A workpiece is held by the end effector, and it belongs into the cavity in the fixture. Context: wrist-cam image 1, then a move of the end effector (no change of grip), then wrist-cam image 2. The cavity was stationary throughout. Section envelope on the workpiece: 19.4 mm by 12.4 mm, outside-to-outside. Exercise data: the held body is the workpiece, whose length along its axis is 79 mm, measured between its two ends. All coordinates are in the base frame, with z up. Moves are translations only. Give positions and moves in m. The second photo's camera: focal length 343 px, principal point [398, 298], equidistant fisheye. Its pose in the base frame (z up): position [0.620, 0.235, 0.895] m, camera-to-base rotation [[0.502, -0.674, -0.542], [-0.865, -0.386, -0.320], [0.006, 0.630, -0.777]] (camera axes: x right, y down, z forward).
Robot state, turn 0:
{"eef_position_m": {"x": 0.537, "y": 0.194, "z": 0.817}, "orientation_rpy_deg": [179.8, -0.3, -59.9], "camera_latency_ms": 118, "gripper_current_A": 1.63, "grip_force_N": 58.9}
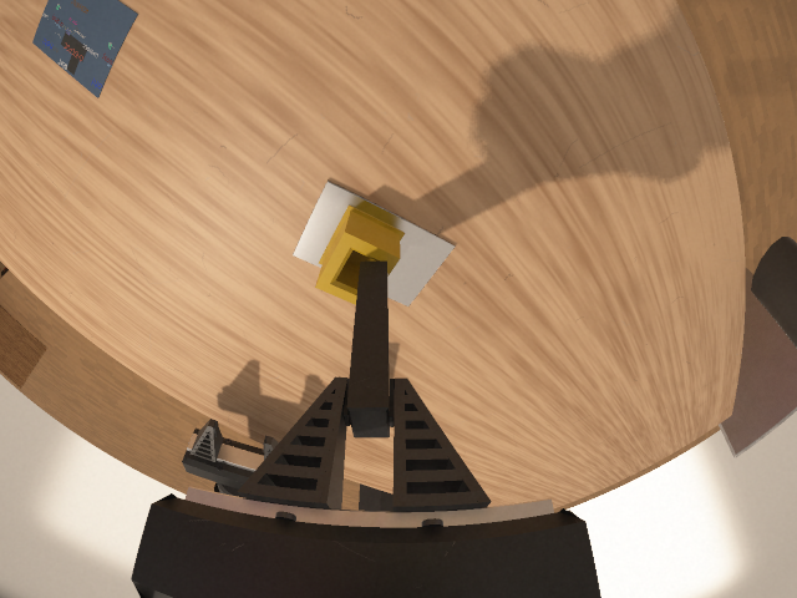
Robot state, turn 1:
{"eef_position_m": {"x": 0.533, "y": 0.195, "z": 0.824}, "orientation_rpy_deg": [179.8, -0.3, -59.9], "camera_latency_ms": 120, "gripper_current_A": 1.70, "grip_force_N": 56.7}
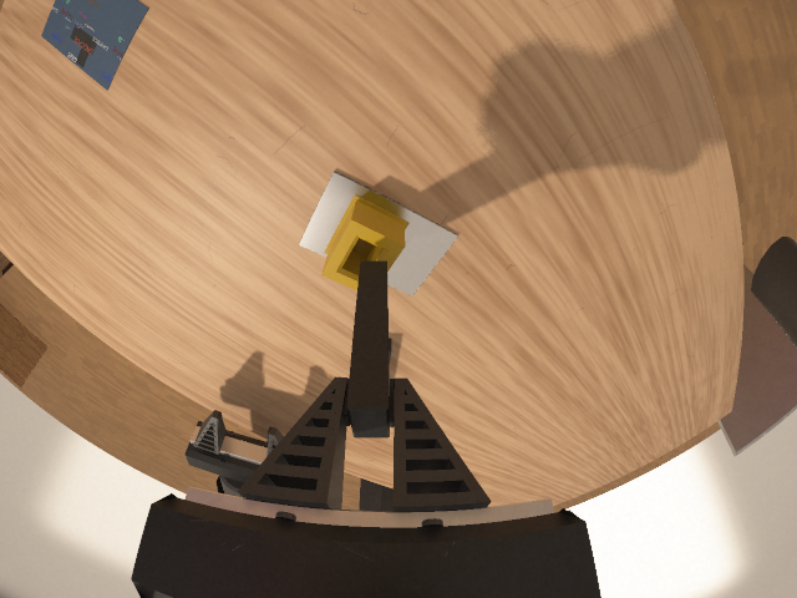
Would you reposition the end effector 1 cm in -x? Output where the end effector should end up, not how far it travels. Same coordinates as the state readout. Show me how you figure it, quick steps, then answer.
Now at {"x": 0.533, "y": 0.195, "z": 0.824}
Move by {"x": -0.010, "y": 0.000, "z": 0.000}
x: 0.533 - 0.010 = 0.523
y: 0.195 + 0.000 = 0.195
z: 0.824 + 0.000 = 0.824
Final answer: {"x": 0.523, "y": 0.195, "z": 0.824}

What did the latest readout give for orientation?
[179.8, -0.3, -59.9]
